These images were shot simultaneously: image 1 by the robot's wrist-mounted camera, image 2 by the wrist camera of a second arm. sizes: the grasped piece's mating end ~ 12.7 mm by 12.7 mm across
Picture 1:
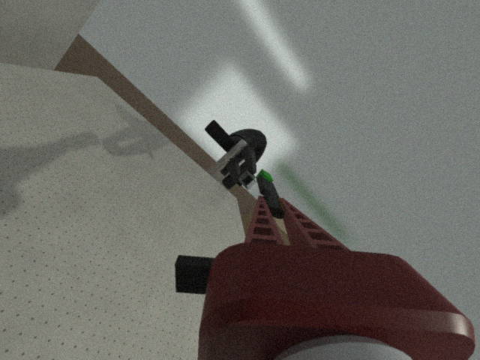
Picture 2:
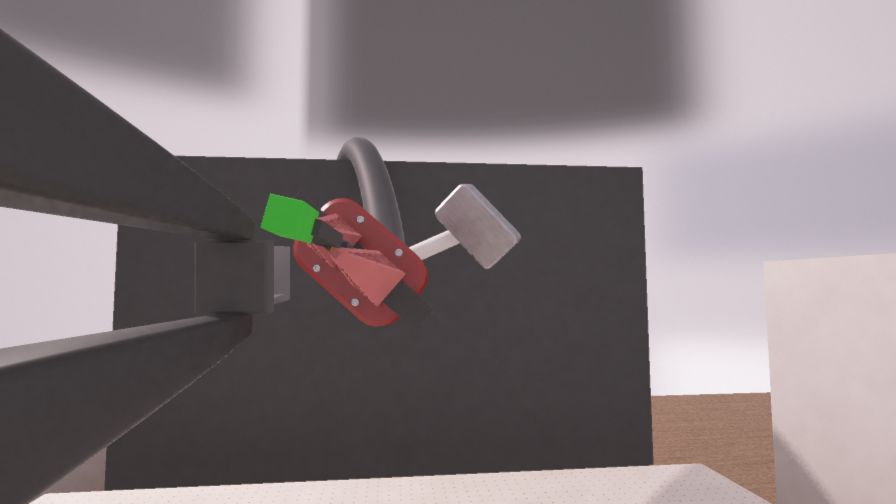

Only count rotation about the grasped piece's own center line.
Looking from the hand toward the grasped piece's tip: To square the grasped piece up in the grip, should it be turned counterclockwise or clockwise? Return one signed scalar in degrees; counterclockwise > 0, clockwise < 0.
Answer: 28
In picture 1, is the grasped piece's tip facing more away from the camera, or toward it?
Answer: Away
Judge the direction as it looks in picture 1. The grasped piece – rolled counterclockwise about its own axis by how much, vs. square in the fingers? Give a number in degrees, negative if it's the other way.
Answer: -28
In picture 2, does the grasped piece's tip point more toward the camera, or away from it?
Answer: Toward
